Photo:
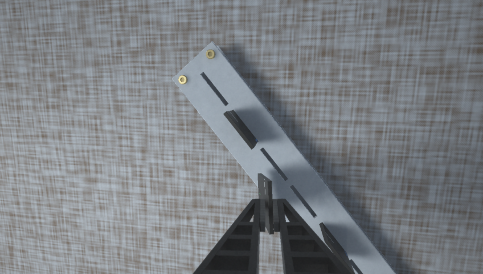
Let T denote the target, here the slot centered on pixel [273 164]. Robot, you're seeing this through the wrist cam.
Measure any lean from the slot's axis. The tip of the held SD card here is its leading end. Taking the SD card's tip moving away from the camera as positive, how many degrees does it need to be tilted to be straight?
-13°
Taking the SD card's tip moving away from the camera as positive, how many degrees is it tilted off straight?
13°
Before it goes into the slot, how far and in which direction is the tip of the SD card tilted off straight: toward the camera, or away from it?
13° away from the camera
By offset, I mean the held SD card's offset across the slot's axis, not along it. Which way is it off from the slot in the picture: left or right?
Left
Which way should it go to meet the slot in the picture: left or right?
Right
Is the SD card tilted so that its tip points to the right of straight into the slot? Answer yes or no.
no
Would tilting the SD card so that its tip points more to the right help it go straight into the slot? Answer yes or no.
yes
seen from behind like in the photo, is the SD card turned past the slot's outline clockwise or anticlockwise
clockwise
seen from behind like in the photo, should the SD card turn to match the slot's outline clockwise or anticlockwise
anticlockwise
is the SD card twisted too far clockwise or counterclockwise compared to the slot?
clockwise
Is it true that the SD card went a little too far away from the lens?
Yes
